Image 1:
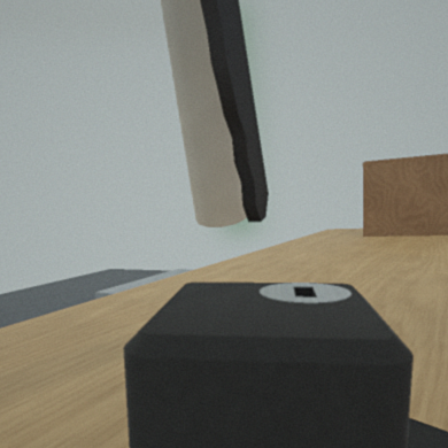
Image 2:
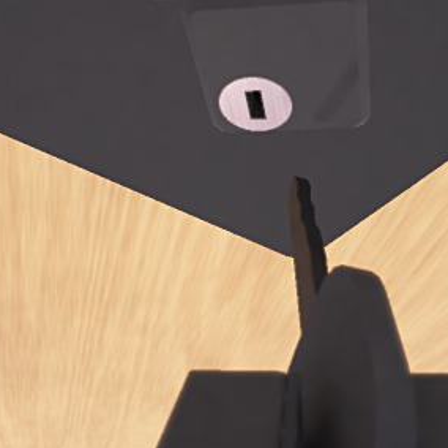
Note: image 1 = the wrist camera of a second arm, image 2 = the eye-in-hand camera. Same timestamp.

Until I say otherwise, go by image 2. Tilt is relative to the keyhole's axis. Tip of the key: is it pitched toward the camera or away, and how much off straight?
Away, 20.6°
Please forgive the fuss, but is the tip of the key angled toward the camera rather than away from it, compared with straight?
No
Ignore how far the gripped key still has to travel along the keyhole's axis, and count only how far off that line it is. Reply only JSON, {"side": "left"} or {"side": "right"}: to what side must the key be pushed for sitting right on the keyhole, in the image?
{"side": "left"}
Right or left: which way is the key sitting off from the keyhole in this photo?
right
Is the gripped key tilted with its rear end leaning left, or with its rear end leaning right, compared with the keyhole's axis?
right
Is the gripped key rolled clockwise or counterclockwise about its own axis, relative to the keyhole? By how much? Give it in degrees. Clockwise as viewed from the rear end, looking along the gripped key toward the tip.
24.1° clockwise
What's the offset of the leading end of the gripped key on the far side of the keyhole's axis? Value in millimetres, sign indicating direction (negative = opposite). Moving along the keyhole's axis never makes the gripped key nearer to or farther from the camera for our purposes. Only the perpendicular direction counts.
8
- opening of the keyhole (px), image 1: (304, 291)
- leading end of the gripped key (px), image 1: (257, 219)
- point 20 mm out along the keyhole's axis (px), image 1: (307, 136)
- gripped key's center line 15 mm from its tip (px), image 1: (239, 118)
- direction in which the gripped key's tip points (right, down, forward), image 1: [0.20, 0.86, 0.48]
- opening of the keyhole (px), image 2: (255, 105)
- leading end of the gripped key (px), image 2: (299, 182)
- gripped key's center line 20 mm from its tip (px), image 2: (309, 259)
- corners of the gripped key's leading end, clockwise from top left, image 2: (294, 175), (307, 179), (303, 188), (291, 185)
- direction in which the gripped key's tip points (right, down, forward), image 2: [-0.07, -0.38, 0.92]
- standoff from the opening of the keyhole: 9 mm
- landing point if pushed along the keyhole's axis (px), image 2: (301, 141)
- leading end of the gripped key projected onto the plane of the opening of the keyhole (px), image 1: (257, 278)
